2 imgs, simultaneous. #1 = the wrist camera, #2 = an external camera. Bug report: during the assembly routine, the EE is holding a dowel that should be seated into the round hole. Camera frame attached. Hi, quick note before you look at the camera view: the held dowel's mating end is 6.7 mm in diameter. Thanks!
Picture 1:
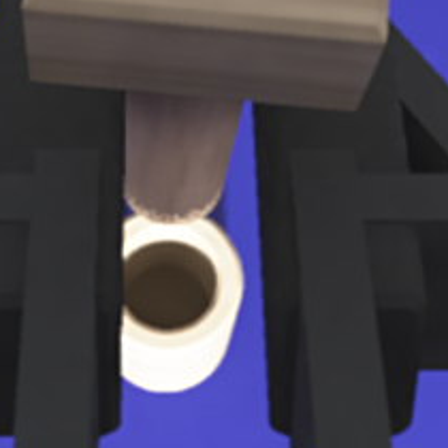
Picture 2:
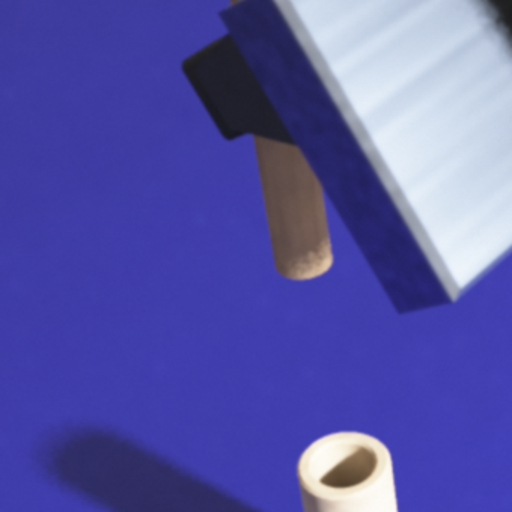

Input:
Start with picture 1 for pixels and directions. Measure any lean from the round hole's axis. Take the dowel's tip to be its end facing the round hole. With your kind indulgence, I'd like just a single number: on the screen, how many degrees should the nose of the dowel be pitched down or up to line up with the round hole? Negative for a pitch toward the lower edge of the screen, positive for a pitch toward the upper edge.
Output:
+2°
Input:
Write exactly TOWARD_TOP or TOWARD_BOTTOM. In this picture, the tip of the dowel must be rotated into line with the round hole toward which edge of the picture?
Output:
TOWARD_TOP
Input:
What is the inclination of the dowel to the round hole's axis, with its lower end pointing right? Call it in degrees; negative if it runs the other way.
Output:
-1
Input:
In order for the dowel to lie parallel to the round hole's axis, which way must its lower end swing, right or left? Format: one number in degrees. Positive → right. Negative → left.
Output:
1
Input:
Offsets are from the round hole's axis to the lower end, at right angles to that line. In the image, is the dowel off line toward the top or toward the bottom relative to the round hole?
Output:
Toward the top
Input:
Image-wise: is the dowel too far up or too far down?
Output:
Too far up
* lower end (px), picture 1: (171, 175)
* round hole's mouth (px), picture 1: (167, 279)
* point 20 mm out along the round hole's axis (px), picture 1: (169, 236)
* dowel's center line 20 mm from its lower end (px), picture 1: (184, 91)
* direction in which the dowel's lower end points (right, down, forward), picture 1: [-0.03, 0.28, 0.96]
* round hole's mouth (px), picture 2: (343, 463)
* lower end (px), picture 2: (303, 262)
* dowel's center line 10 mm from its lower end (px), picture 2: (292, 190)
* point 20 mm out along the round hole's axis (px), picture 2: (326, 345)
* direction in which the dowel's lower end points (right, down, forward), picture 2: [0.08, 0.82, 0.57]
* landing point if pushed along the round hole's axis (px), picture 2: (332, 456)
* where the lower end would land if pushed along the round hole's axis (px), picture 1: (168, 255)
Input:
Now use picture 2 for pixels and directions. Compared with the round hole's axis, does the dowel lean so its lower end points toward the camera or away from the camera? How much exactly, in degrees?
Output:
3 deg toward
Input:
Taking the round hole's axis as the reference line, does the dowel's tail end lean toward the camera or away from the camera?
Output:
away
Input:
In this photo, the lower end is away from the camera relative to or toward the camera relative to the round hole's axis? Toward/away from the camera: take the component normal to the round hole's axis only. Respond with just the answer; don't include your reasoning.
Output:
away
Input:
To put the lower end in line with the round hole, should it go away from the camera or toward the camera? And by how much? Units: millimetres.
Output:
1.5 mm toward
